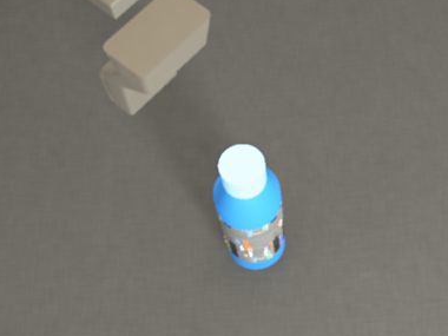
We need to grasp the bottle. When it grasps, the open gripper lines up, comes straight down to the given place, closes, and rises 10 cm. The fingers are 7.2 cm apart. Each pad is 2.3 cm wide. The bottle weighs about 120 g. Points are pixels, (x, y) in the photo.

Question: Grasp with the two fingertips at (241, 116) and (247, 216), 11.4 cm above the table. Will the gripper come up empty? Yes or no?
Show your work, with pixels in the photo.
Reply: Way in: clear.
The fingers overlap it by 1.5 cm from their tips.
Width at the pads: 2.8 cm
Once gripped, the pads press on it head-on.
Weight: about 120 g
Center of mass: (250, 212), 0.1 cm horizontally from the middle of where it's gripped
The pads can hold that.
Answer: No
